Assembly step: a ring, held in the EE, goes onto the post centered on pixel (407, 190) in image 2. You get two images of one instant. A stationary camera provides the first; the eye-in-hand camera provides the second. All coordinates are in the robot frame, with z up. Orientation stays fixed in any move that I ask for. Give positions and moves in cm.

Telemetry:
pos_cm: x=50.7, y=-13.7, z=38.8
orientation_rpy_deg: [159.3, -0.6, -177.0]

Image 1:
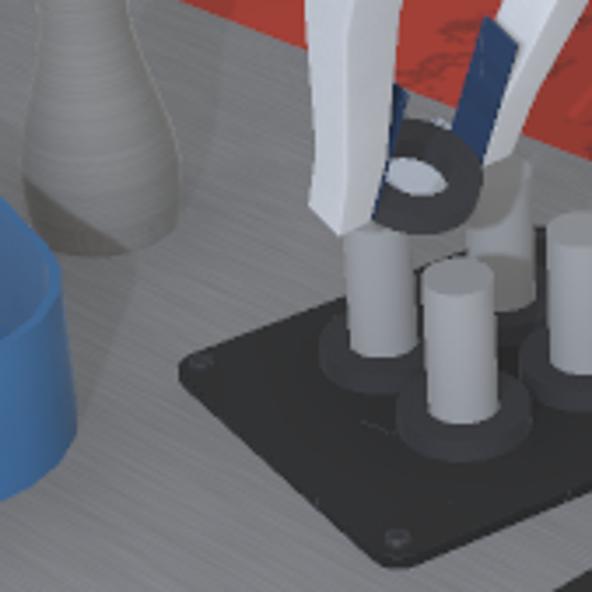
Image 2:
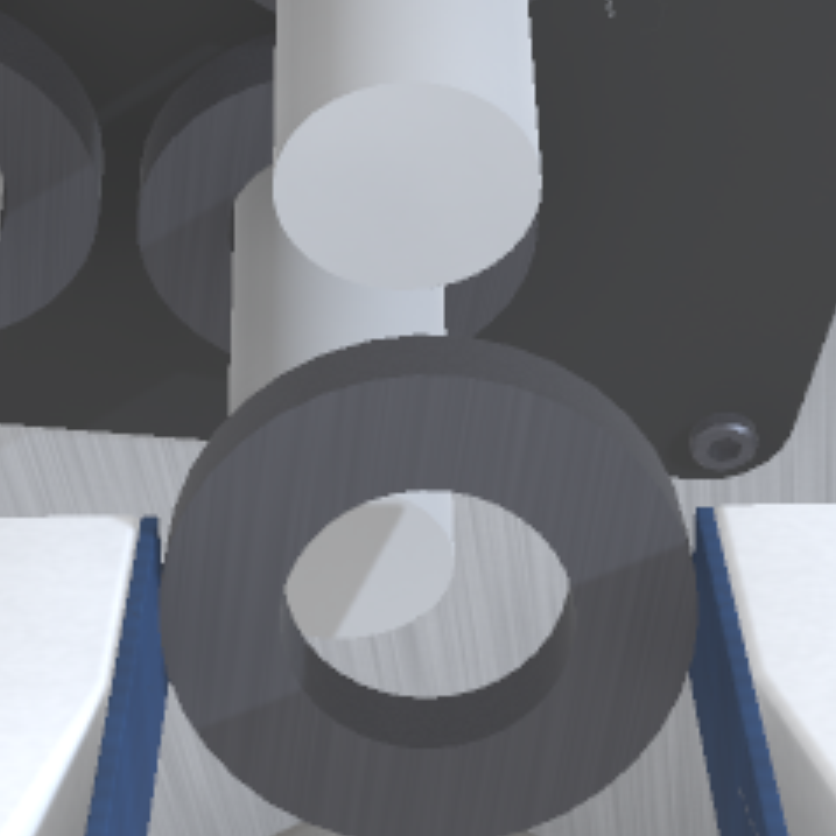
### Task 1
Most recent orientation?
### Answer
[159.3, -0.6, -177.0]
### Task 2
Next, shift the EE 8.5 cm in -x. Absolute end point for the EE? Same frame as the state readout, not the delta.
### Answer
x=42.2, y=-13.7, z=38.8
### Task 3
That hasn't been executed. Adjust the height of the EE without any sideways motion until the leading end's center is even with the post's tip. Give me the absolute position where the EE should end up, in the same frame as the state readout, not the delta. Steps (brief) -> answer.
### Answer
Now at x=50.7, y=-13.7, z=38.8
Move by x=0.0, y=0.0, z=-1.7
x: 50.7 + 0.0 = 50.7
y: -13.7 + 0.0 = -13.7
z: 38.8 - 1.7 = 37.1
Answer: x=50.7, y=-13.7, z=37.1
